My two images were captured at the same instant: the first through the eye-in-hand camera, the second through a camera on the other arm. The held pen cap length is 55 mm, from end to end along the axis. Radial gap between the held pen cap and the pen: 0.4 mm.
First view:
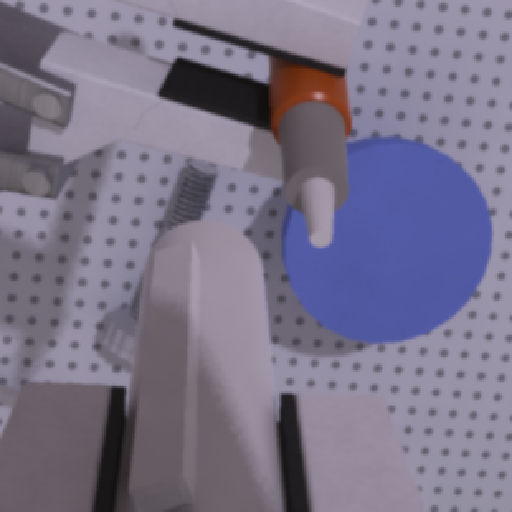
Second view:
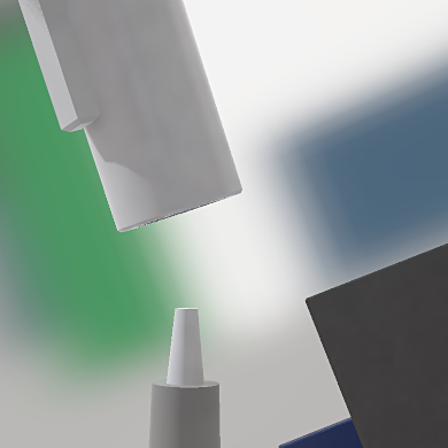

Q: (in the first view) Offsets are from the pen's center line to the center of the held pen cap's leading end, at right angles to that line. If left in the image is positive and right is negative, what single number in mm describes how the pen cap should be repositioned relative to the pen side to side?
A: -13.9 mm

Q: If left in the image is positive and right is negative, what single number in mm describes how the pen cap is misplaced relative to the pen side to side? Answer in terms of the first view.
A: +13.9 mm

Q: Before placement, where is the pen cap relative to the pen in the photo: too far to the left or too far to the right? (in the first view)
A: It's too far to the left.

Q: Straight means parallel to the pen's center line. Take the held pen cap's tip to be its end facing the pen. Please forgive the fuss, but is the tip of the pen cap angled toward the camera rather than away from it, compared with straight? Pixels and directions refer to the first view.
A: No

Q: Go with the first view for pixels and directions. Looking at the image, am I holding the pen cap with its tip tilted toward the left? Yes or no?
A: Yes

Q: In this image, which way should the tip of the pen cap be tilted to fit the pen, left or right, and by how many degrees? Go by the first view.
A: Right, 2 degrees

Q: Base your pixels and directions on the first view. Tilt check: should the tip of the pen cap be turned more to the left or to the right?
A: right

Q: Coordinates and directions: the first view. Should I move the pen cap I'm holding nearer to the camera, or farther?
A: I should move it farther.

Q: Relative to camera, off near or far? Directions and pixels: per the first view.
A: Near

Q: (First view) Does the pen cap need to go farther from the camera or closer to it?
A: Farther from the camera, by 4.4 mm.
